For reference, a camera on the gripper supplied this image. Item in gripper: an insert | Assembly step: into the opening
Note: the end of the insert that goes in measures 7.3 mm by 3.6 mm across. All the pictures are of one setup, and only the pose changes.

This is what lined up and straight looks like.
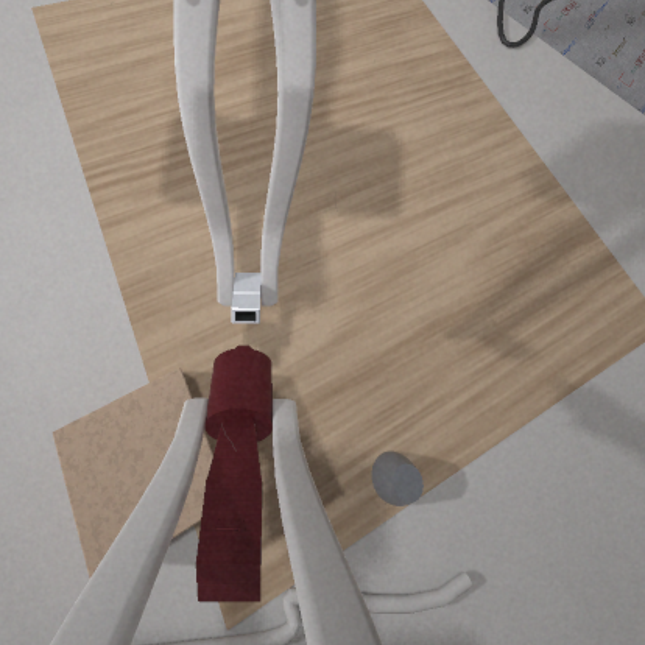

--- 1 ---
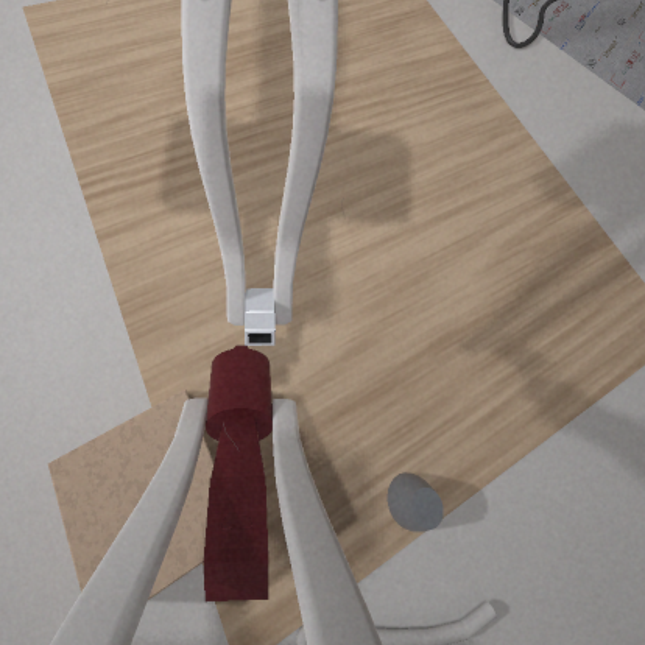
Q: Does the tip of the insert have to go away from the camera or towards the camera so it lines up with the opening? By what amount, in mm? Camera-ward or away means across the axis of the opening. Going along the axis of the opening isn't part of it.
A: 2.4 mm towards

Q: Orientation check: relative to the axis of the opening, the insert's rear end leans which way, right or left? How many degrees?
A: 1° right

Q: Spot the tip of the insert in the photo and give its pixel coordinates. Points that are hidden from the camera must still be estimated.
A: (241, 347)

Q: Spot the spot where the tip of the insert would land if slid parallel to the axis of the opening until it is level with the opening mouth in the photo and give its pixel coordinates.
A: (241, 344)

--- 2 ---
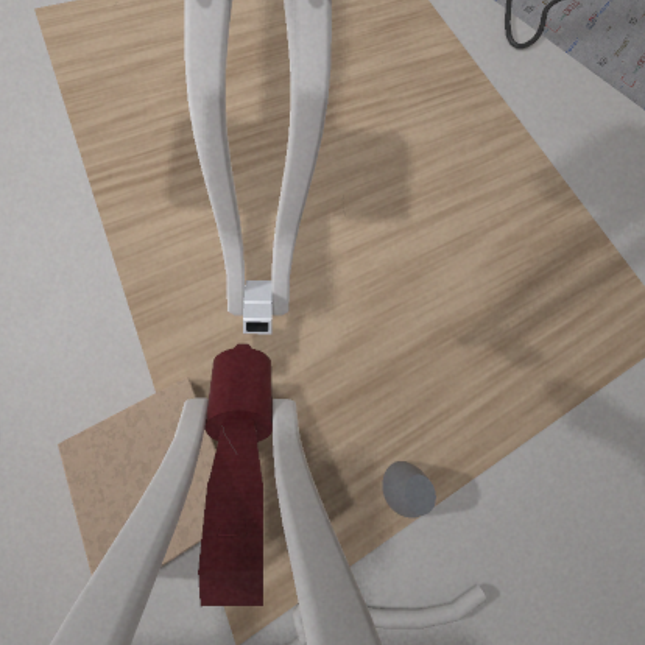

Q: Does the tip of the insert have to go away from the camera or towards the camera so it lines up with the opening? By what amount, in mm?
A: 0.9 mm away

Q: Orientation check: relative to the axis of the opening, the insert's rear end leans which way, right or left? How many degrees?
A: 1° right

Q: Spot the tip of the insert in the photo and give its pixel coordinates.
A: (243, 345)

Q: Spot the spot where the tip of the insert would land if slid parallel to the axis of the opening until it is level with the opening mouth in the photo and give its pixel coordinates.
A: (244, 324)

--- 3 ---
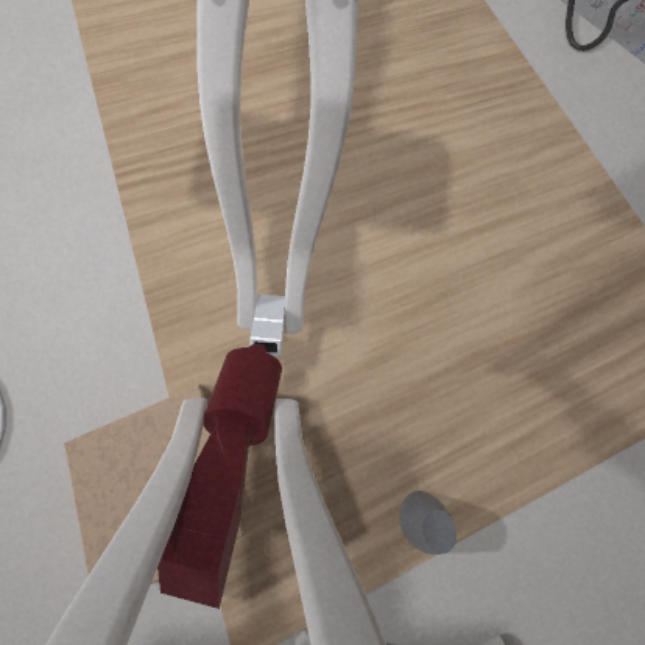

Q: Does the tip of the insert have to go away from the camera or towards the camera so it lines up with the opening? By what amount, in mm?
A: 0.3 mm away

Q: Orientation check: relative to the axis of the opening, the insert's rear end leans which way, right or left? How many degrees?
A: 6° left

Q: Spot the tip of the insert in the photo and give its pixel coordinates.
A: (258, 346)

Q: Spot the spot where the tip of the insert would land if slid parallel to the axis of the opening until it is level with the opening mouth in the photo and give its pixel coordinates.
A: (259, 345)

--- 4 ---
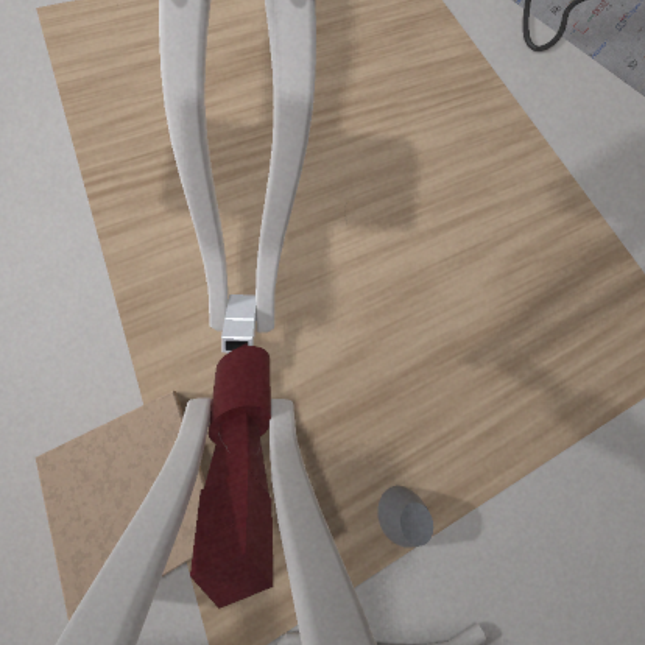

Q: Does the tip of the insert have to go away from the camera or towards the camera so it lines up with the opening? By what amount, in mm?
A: 0.1 mm towards

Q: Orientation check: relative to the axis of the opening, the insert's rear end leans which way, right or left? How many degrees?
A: 3° right

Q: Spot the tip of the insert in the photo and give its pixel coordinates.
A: (243, 347)

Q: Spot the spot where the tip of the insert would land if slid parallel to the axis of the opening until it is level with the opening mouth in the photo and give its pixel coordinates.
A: (243, 346)

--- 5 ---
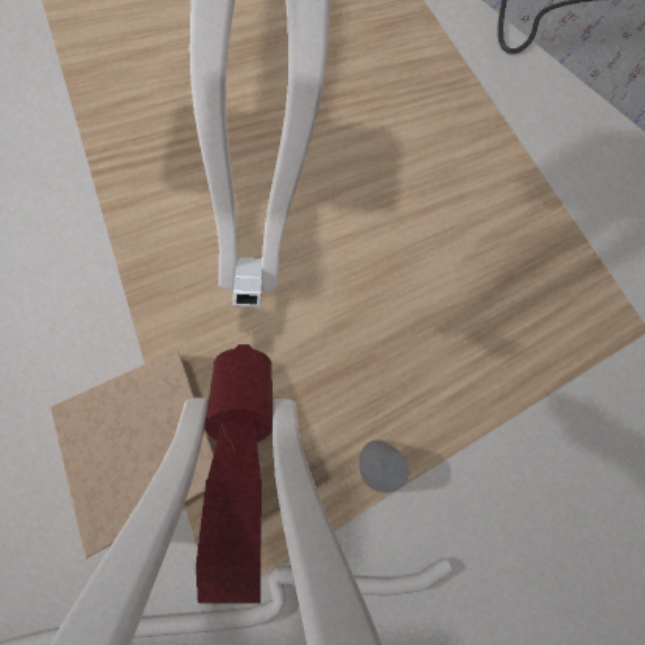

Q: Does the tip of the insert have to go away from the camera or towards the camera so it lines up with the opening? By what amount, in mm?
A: 2.5 mm towards

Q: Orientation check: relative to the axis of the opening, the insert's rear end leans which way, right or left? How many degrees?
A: 0°

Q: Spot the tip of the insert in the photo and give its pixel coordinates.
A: (243, 346)

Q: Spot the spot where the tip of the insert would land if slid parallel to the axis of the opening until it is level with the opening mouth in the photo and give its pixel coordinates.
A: (246, 305)

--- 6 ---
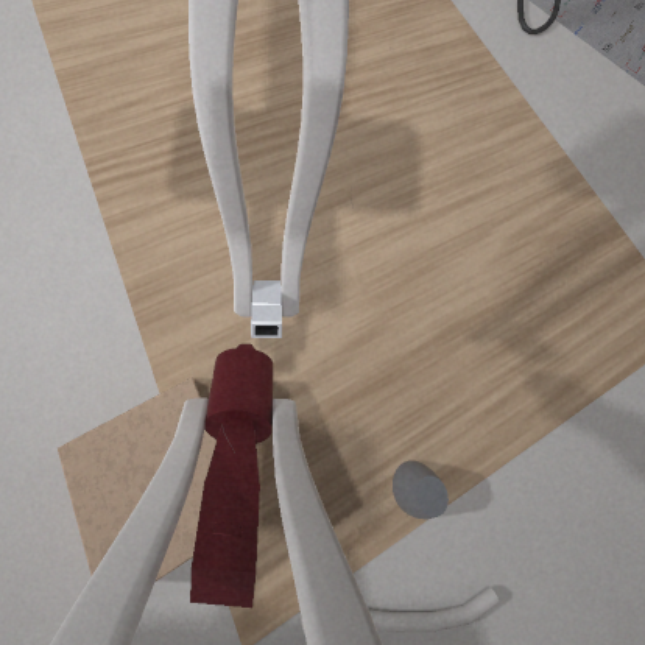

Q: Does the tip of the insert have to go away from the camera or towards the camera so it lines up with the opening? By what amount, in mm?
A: 4.3 mm towards

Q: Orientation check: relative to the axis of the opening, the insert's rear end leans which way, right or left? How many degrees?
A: 2° left

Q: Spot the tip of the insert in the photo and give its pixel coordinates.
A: (246, 345)

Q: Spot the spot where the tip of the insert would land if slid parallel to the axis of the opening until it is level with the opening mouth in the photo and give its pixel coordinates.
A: (246, 340)

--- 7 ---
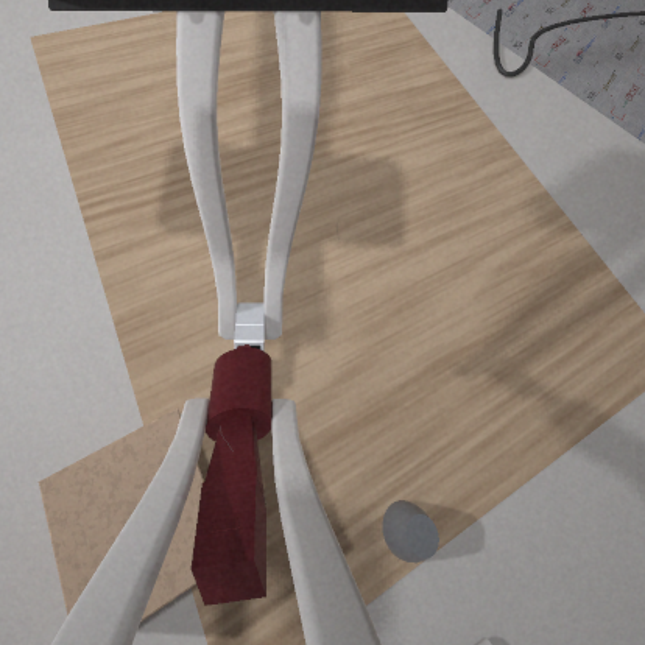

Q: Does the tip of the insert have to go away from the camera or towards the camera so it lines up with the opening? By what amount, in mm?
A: 4.0 mm away

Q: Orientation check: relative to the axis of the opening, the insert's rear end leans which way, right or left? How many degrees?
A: 0°

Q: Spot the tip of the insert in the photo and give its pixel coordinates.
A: (243, 346)

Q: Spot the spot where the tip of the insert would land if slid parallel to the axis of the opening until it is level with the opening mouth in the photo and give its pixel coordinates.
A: (244, 339)
